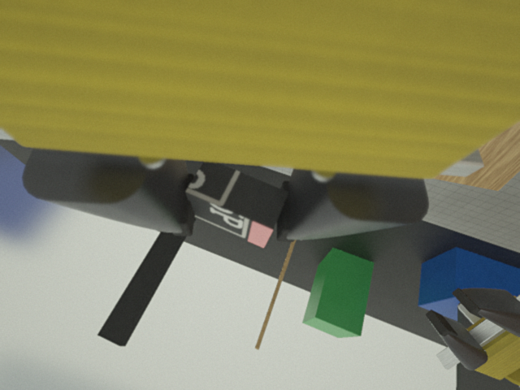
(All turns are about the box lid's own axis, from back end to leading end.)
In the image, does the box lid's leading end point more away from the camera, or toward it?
Away
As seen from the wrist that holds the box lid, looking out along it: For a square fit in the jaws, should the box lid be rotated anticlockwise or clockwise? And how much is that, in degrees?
Anticlockwise, 20.7°
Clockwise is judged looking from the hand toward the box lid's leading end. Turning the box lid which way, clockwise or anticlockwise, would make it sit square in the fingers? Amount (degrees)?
Anticlockwise, 20.7°
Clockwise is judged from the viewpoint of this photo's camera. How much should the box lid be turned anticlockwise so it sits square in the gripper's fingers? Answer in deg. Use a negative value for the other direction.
20.7
